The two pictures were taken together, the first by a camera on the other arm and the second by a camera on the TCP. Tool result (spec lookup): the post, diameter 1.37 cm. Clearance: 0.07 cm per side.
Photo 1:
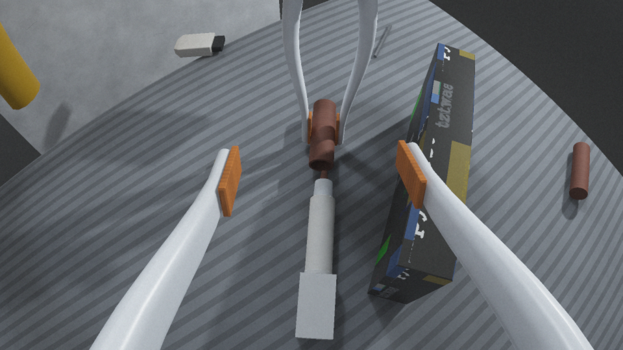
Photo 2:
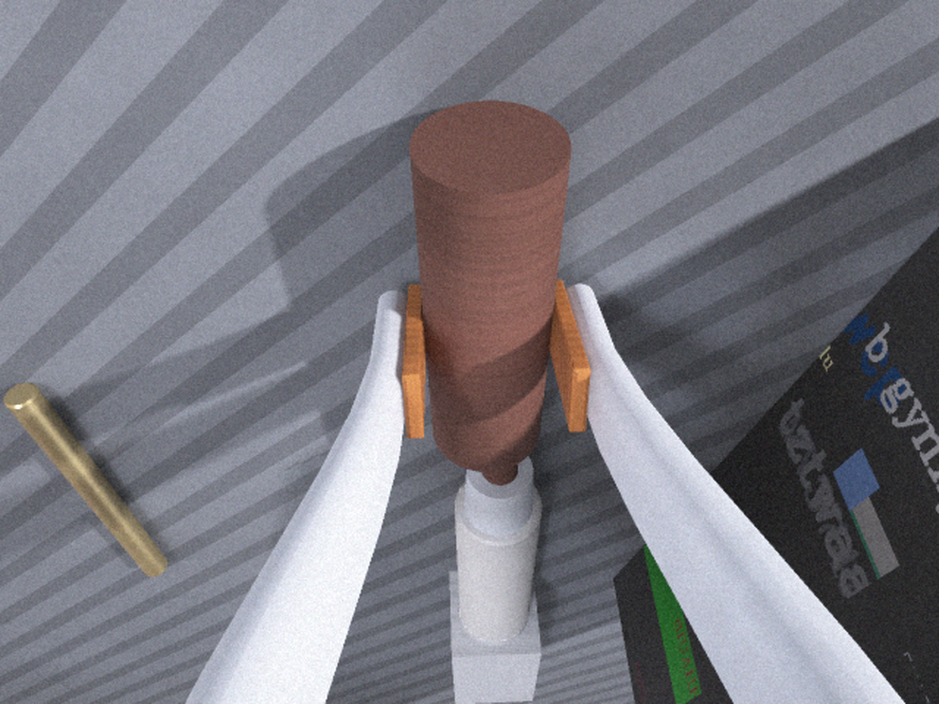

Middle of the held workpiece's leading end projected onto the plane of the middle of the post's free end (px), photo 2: [485, 443]
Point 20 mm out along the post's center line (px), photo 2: [503, 371]
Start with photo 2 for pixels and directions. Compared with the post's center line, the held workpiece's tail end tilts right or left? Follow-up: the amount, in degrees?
0.0 degrees
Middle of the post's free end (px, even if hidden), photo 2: [500, 443]
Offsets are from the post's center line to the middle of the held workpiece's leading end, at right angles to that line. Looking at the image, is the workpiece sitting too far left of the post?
Yes
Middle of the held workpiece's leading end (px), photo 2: [486, 426]
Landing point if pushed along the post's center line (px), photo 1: [320, 171]
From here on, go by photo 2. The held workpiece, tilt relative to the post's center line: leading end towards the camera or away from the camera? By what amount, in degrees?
0.0 degrees
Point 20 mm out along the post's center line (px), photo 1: [325, 148]
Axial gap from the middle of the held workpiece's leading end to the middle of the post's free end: 5.0 mm
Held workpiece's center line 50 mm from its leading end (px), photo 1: [324, 111]
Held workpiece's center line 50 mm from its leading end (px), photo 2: [489, 186]
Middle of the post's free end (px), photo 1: [324, 171]
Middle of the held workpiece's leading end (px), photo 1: [321, 165]
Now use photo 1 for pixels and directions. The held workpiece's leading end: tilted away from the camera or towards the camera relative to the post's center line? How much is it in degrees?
0.0 degrees
